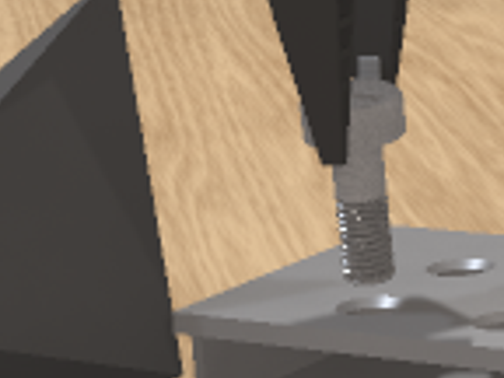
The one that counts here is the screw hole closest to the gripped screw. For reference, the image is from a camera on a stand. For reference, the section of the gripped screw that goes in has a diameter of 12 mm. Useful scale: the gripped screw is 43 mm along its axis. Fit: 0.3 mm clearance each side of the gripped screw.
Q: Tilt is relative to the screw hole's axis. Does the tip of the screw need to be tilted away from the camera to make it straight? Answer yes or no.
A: no
